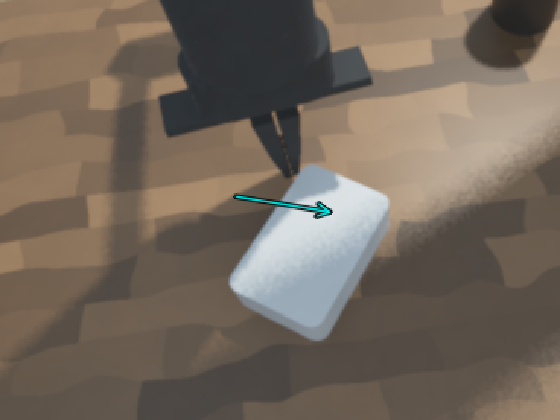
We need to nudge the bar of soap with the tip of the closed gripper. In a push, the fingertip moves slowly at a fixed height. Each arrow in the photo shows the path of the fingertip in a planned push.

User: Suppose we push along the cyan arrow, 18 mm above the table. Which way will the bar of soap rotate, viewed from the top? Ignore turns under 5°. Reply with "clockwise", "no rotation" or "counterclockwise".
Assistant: clockwise
